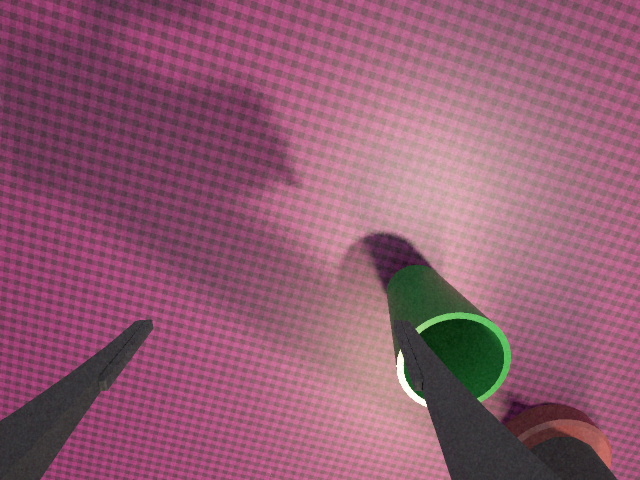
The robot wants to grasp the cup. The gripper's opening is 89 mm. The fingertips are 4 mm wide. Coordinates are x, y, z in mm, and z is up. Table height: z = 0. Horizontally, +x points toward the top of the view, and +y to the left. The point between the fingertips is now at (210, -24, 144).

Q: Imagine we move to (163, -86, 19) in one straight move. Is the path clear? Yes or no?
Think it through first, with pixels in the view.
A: Path of the gripper's tip: (273, 324) to (383, 295)
Height above the table: 144 mm to 19 mm
After 70 mm, a finger hits the cup at (443, 315).
Answer: No

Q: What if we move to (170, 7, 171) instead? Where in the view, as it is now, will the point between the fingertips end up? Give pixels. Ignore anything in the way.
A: (176, 470)
